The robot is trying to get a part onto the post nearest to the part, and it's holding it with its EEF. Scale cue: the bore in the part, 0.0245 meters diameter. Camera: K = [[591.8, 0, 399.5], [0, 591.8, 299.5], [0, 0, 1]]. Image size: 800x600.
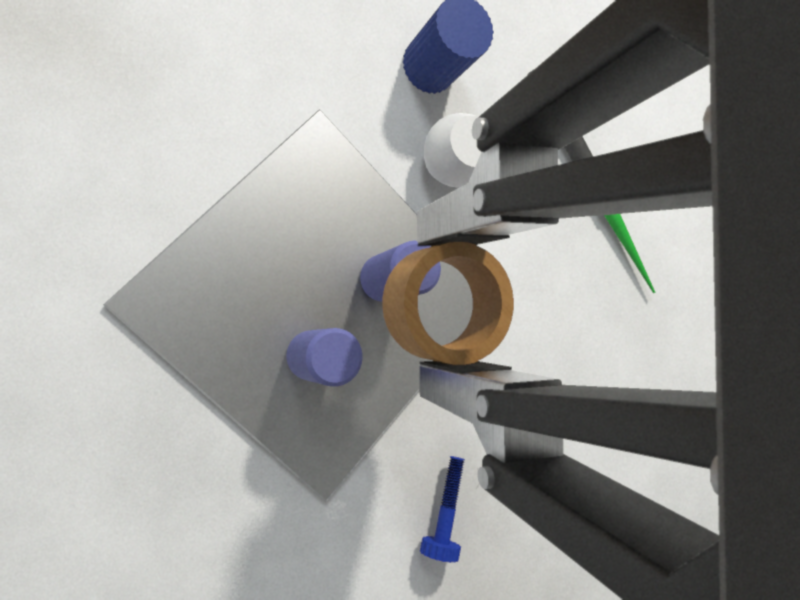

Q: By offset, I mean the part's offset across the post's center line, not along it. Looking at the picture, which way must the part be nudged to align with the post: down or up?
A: Up

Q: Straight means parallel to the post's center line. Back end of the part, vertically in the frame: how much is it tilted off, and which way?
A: 3°, down

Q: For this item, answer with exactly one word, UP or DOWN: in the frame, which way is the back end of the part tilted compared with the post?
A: DOWN

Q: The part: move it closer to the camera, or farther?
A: Farther

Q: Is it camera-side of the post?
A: Yes.
